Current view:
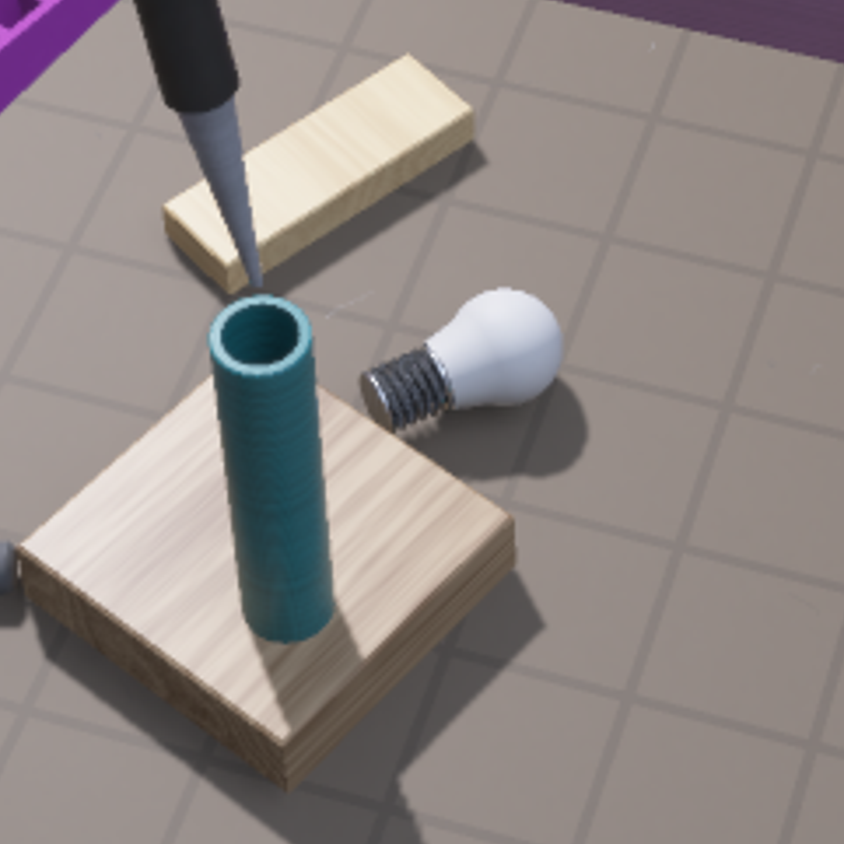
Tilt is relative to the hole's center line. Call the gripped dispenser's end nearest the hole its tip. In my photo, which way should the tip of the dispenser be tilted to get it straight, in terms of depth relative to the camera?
Away from the camera

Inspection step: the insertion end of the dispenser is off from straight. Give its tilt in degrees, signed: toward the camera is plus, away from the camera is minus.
11°

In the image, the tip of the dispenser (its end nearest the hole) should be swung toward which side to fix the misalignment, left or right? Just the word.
left
